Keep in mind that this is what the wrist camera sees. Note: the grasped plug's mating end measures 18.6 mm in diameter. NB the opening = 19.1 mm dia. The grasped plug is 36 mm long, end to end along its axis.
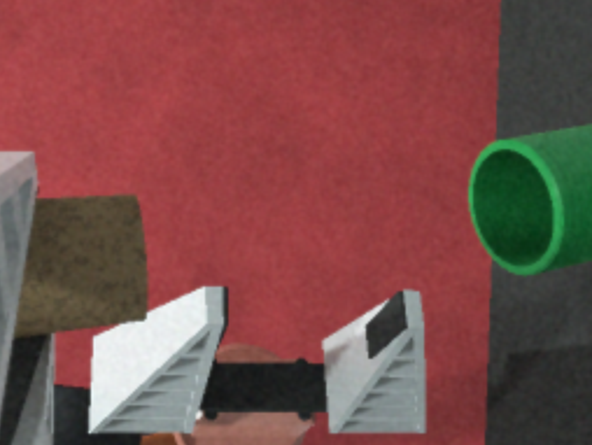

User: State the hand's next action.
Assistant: Swing the grasped plug's back end 6° down in the image and 7° closer to the camera, pivoting on its tip. Move the grasped plug 3.7 mm down in the image and 2.3 mm closer to the camera. Then slide it straight in.
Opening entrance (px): (510, 208)
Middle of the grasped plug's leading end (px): (139, 257)
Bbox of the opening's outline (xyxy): [472, 149, 553, 266]
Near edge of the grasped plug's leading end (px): (146, 253)
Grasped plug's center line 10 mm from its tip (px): (66, 263)
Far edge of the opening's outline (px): (474, 214)
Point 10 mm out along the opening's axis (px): (458, 218)
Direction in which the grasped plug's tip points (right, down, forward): [0.98, -0.07, 0.21]
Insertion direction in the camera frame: [0.93, -0.16, 0.33]
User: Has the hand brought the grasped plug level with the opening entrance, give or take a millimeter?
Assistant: No
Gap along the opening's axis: 60.7 mm
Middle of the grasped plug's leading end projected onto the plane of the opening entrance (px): (496, 187)
